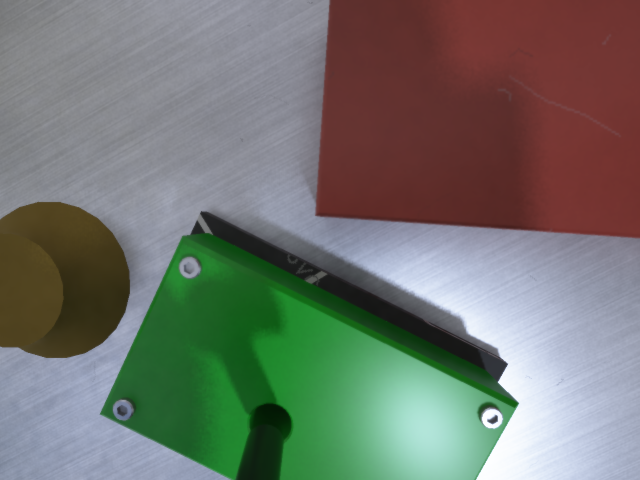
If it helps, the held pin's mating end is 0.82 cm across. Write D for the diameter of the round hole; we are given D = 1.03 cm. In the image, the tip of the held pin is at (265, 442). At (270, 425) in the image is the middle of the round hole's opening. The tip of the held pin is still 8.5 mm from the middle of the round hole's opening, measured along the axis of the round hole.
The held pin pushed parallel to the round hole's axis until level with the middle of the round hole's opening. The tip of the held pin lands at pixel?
(271, 422)

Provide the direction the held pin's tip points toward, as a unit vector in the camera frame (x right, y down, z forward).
[-0.02, -0.06, 1.00]

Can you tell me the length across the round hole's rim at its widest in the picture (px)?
43 px

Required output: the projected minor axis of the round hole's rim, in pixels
41 px

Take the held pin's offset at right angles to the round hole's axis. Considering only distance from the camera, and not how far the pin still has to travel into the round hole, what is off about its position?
It is too close to the camera

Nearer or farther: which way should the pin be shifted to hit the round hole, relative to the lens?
Farther

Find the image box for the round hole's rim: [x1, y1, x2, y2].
[248, 404, 291, 445]

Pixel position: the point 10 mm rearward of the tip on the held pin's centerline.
(259, 471)
